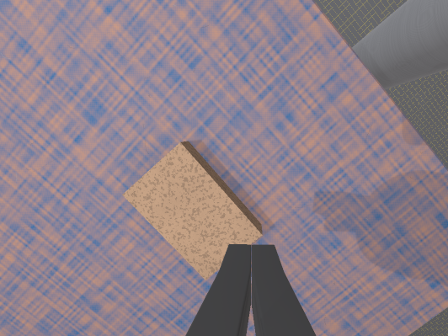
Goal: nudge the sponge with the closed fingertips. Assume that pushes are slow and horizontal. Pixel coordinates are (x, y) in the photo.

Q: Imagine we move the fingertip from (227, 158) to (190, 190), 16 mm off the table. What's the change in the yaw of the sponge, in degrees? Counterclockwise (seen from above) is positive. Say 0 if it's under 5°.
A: 26
